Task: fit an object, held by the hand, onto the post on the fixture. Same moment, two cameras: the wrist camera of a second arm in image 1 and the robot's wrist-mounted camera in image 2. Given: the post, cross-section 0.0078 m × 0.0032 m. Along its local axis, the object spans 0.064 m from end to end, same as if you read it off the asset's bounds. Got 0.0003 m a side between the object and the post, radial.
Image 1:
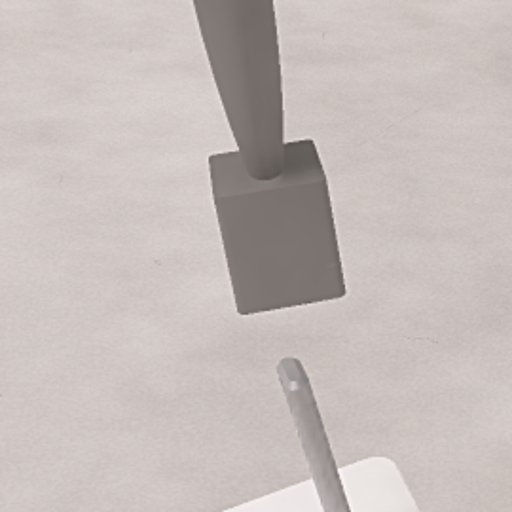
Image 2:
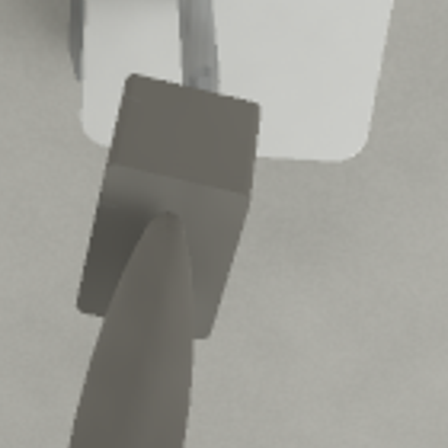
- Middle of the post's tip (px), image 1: (290, 369)
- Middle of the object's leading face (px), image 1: (287, 281)
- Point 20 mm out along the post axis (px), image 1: (246, 233)
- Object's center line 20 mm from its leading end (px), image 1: (256, 123)
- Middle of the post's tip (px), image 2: (202, 103)
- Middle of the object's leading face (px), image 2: (176, 161)
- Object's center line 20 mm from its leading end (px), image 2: (153, 294)
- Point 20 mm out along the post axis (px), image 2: (209, 205)
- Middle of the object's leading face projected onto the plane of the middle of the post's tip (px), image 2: (174, 102)
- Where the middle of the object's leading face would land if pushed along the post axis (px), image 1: (312, 361)

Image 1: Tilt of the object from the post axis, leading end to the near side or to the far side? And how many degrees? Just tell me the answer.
7 degrees to the near side

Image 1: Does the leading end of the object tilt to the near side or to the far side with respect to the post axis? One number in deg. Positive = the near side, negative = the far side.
7

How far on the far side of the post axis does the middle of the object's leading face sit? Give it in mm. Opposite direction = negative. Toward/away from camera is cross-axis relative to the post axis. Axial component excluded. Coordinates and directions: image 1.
0.3

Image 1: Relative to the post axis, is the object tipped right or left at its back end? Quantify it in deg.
6 degrees right

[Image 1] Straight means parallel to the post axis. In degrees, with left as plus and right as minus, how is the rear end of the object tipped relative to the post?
-6°

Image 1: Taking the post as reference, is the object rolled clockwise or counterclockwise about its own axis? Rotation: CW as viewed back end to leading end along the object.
Clockwise

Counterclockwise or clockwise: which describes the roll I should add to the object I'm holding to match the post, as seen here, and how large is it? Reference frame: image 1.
Counterclockwise, 7°.
